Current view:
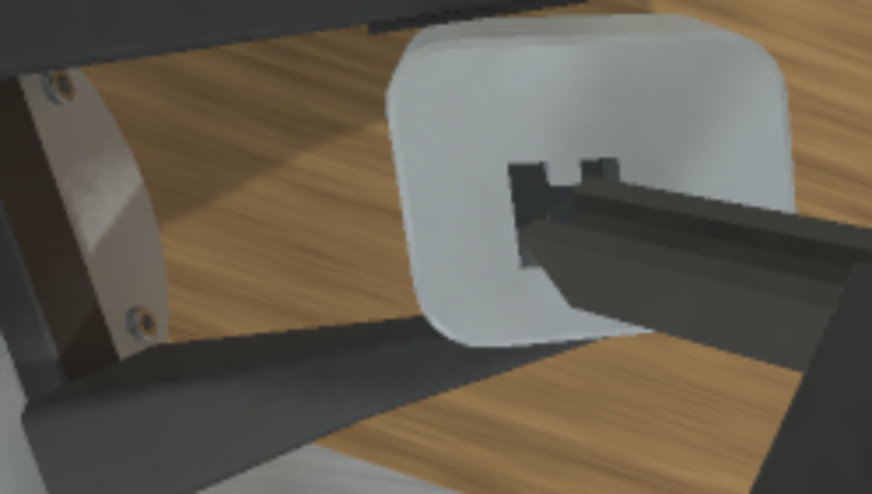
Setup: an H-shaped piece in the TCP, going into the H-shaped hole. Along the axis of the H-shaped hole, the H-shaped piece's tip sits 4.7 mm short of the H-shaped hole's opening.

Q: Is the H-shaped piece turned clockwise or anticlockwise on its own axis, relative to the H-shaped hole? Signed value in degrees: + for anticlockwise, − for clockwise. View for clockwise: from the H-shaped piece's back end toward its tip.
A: 30

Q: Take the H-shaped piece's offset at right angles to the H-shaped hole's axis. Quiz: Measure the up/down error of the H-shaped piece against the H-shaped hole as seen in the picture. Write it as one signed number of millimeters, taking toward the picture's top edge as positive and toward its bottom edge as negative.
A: -2 mm

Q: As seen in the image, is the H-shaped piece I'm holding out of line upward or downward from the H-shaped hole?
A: downward

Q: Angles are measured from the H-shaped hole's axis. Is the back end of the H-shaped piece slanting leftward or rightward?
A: It slants rightward.

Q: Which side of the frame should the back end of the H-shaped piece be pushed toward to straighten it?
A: Left
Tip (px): (578, 241)
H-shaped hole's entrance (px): (569, 213)
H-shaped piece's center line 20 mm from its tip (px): (688, 267)
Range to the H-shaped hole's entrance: 17.9 cm
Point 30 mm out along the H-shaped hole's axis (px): (589, 265)
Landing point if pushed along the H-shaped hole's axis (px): (576, 234)
